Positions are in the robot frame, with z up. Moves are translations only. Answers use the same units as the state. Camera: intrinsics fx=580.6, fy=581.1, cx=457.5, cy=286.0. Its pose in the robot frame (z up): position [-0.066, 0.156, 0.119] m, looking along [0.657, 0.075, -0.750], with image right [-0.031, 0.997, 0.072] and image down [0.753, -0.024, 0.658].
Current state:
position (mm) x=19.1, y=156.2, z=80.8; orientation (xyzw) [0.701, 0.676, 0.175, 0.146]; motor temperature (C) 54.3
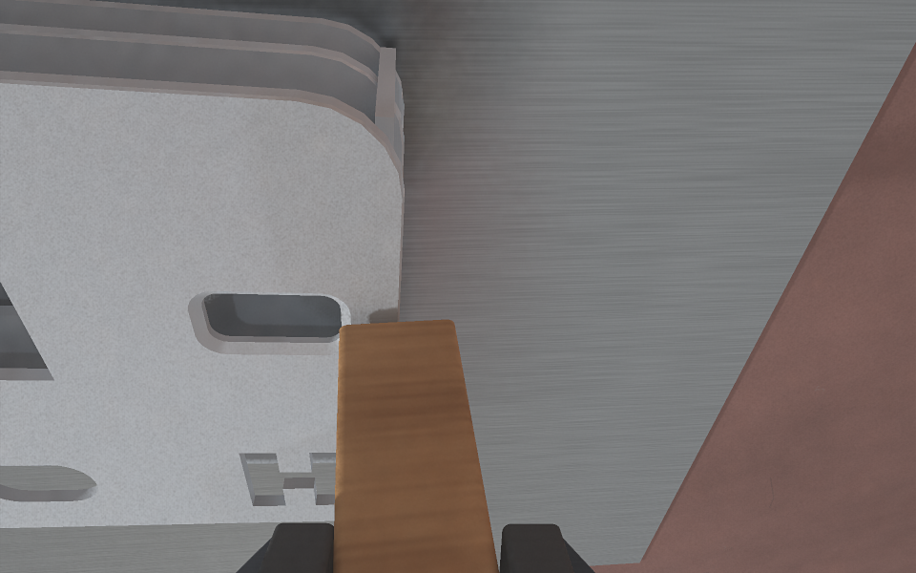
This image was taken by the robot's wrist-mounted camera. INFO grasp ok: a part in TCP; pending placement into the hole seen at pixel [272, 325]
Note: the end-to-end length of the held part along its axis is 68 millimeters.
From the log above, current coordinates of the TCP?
x=19.1, y=156.2, z=80.8
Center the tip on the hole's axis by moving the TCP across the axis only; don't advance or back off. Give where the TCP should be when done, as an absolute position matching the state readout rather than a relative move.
x=16.7, y=132.1, z=80.8
